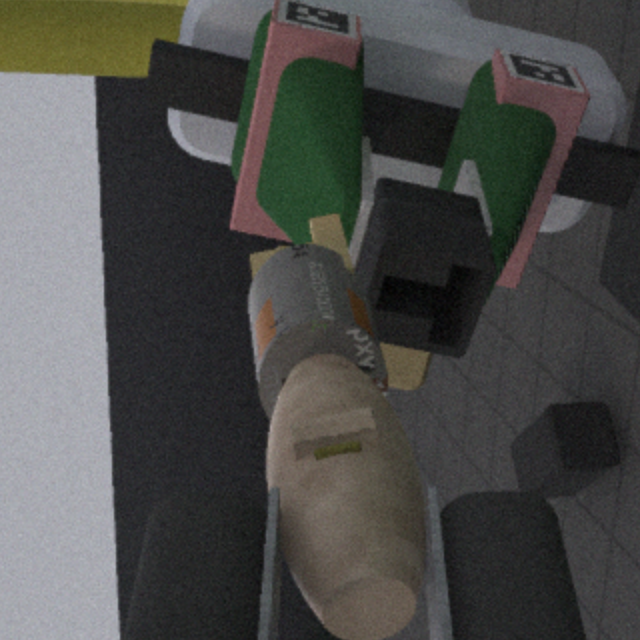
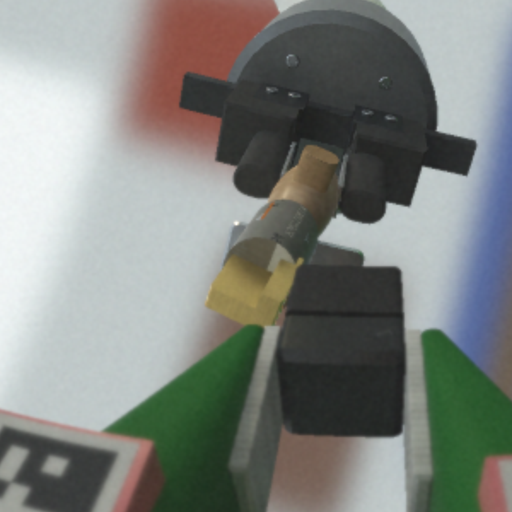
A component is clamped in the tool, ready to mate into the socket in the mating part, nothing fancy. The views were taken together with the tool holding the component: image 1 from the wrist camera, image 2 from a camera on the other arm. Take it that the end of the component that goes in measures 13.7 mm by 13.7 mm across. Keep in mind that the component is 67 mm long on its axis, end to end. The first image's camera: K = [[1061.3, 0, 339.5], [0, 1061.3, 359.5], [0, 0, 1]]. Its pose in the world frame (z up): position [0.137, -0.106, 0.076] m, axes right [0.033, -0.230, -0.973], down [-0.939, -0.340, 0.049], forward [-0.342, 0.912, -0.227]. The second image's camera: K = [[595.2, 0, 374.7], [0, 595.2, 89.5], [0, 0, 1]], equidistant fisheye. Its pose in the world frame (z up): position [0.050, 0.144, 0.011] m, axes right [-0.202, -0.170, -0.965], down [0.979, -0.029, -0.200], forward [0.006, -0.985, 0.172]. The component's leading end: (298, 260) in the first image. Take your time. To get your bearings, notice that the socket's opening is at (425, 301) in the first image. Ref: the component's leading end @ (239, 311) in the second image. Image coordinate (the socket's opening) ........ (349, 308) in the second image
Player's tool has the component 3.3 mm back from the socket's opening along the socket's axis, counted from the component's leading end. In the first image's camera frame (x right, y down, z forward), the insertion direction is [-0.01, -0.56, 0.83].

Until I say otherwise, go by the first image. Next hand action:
Tilt the component's tail end 7° to the left and 3° toward the viewer, pivoting on its tip. Twist it 22° clockwise, as seen from its tail end. Shift the component 18.8 mm to the right and 10.2 mm away from the viewer. Then slide it straight in.
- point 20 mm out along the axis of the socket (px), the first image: (435, 375)
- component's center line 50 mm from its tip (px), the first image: (345, 493)
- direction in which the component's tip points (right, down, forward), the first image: [-0.14, -0.59, 0.80]
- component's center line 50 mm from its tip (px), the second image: (304, 200)
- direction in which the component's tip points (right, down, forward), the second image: [-0.14, 0.26, -0.96]
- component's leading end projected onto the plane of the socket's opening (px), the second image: (235, 322)
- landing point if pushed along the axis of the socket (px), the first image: (299, 249)
